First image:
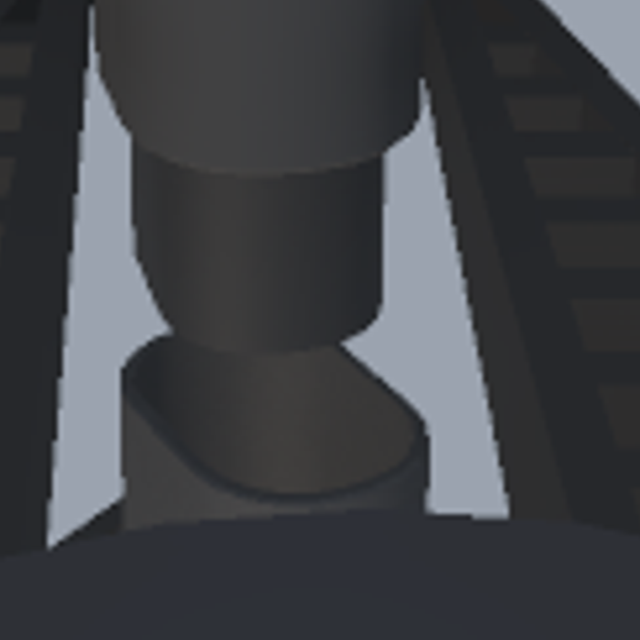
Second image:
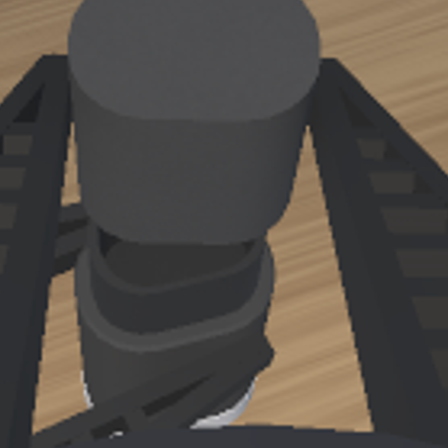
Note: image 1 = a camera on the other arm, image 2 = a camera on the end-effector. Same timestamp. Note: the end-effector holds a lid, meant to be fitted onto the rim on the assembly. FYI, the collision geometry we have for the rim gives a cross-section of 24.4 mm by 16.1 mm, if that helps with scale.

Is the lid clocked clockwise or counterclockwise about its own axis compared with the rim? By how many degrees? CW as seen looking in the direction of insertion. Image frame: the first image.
15° clockwise

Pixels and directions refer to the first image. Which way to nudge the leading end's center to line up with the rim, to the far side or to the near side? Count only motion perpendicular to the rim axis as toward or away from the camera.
Near side

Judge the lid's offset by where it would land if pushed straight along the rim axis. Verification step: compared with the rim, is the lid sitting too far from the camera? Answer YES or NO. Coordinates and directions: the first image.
YES

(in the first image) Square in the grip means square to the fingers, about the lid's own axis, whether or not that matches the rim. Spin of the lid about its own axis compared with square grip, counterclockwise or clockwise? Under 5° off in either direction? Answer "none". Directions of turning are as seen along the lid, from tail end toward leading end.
none

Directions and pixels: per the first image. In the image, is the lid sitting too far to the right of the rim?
Yes

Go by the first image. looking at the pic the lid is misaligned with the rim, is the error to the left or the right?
to the right
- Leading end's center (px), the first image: (270, 401)
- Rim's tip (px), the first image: (253, 270)
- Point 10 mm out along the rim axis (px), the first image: (254, 389)
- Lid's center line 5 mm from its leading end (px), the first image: (270, 458)
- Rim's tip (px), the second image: (177, 230)
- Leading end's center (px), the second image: (185, 176)
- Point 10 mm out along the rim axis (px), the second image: (179, 196)
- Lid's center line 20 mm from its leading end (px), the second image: (191, 96)
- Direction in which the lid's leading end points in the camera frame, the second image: [-0.04, 0.52, 0.85]
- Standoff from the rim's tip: 12.0 mm
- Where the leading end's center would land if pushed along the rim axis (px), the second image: (182, 217)
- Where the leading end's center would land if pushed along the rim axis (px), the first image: (270, 261)
